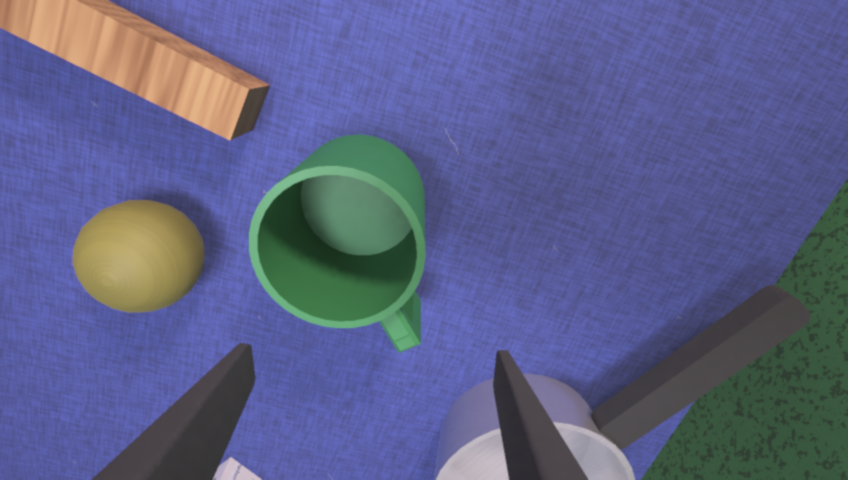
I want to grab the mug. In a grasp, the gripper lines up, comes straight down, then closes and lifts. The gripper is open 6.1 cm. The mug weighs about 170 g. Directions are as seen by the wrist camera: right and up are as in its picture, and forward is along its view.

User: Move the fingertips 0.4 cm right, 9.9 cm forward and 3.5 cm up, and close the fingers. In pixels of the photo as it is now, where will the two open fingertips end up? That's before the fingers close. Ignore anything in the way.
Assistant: (340, 231) and (471, 234)

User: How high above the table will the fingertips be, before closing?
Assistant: 4.9 cm

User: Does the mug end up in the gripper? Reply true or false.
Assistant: true
